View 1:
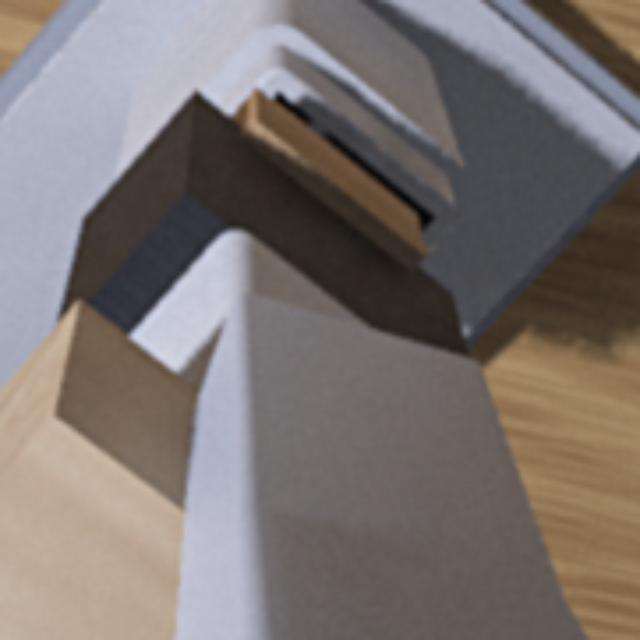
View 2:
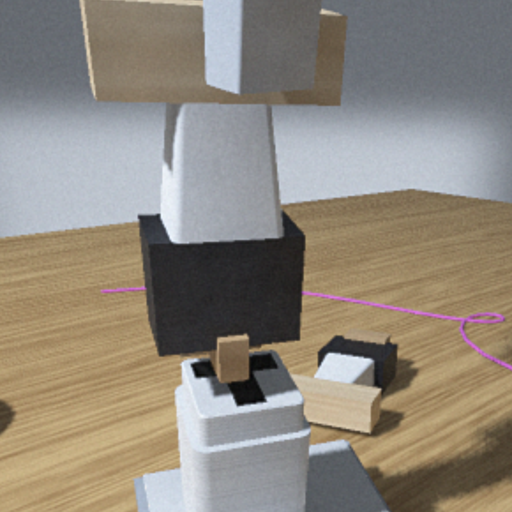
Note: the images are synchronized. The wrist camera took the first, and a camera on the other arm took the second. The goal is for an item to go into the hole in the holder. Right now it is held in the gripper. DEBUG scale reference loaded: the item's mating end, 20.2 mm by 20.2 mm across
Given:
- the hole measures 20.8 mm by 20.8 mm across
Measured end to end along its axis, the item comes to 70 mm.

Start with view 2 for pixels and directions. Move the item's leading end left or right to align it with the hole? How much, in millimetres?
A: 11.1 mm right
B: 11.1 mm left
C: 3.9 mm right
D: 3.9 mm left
C
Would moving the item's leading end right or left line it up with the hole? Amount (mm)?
3.9 mm right
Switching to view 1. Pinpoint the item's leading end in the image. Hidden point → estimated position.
(268, 223)
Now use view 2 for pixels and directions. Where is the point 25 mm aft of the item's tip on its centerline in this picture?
(222, 258)
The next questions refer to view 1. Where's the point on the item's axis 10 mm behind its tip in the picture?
(269, 266)
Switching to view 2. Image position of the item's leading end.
(224, 359)
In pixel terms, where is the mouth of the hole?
(241, 380)
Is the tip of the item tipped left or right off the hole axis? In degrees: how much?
0 degrees
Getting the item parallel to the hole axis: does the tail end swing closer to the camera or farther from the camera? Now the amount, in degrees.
0 degrees
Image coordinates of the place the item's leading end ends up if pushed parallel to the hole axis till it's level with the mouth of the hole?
(224, 379)
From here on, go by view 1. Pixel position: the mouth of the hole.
(290, 229)
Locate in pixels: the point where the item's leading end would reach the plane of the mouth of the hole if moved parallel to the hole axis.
(268, 200)
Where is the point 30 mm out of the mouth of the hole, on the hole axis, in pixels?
(298, 374)
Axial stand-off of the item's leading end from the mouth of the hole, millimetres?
5.8 mm
